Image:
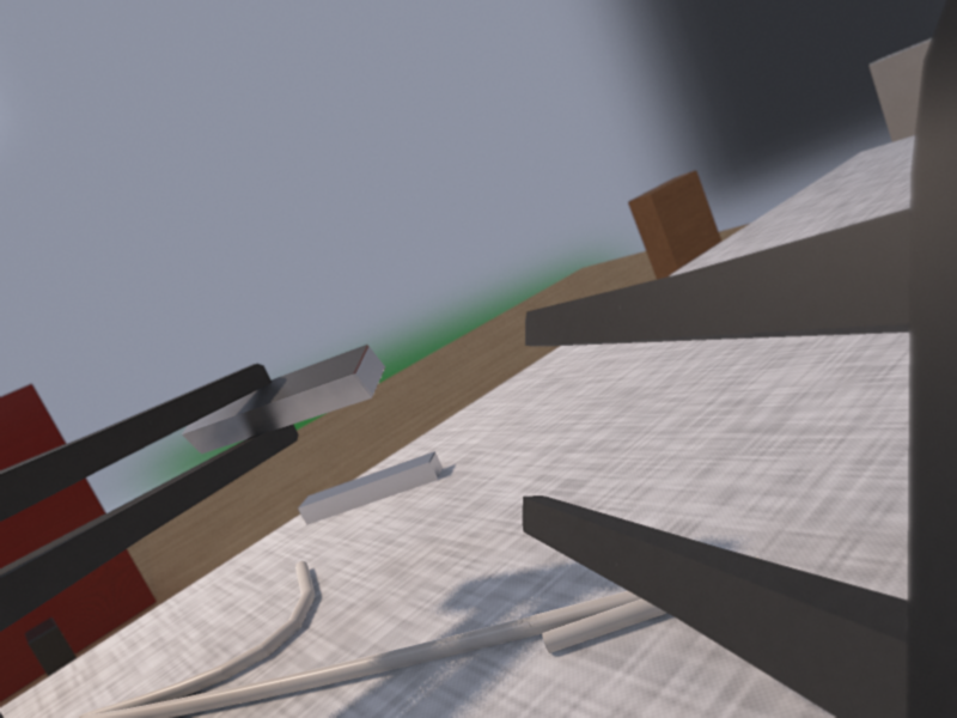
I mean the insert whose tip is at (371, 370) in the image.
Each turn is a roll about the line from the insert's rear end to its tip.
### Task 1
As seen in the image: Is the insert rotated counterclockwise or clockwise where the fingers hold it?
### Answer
counterclockwise
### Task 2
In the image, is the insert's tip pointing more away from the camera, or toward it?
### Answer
toward
